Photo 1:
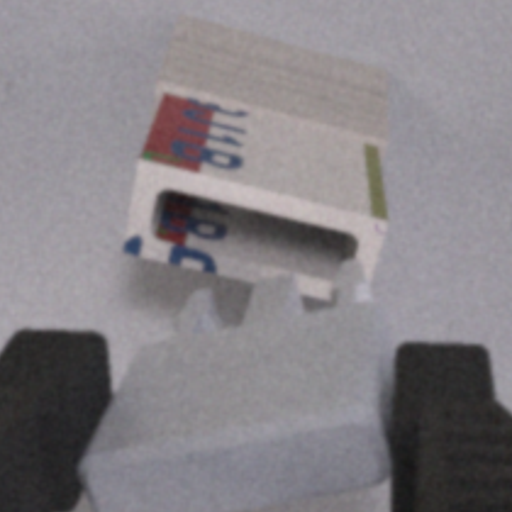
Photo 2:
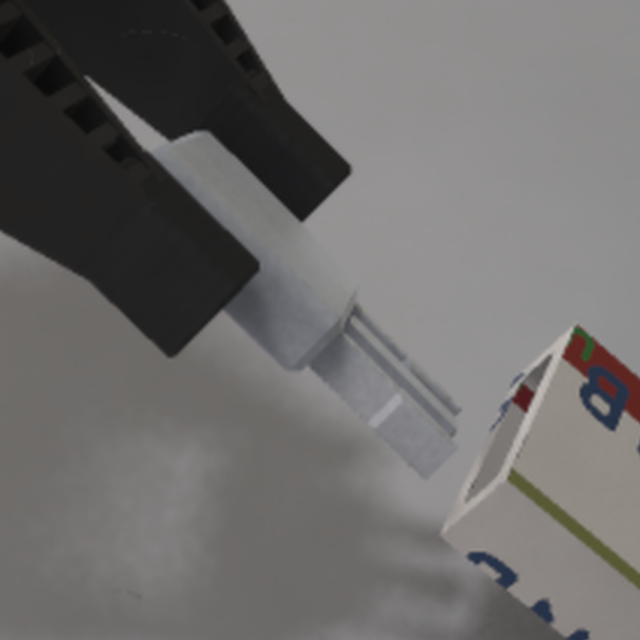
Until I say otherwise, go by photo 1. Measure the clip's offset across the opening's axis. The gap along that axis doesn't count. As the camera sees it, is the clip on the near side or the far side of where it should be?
the far side

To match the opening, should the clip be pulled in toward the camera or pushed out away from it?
Pulled in

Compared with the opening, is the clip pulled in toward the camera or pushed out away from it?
Pushed out

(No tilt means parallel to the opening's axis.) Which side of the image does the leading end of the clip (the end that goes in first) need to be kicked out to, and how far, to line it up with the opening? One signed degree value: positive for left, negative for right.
4°

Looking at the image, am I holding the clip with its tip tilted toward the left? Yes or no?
No

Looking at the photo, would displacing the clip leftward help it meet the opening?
Yes

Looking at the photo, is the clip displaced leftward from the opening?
No

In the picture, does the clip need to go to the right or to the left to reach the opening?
It needs to go to the left.

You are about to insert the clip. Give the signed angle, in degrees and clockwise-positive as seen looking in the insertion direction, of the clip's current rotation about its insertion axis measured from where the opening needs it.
-28°

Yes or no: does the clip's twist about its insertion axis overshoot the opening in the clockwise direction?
No

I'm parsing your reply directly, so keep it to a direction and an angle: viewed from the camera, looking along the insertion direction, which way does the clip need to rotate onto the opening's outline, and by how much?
clockwise 28°

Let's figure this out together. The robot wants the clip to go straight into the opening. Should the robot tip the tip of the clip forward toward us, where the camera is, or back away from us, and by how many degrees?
Forward toward us, 3 degrees.

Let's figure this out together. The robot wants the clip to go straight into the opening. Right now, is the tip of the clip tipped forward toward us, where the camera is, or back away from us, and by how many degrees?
Back away from us, 3 degrees.

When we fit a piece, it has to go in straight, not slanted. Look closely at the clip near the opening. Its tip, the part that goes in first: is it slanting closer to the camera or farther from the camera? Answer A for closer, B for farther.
B

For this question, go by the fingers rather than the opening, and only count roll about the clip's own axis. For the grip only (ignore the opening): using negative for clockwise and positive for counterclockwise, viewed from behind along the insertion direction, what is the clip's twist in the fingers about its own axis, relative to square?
14°

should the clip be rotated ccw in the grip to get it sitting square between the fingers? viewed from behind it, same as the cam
no
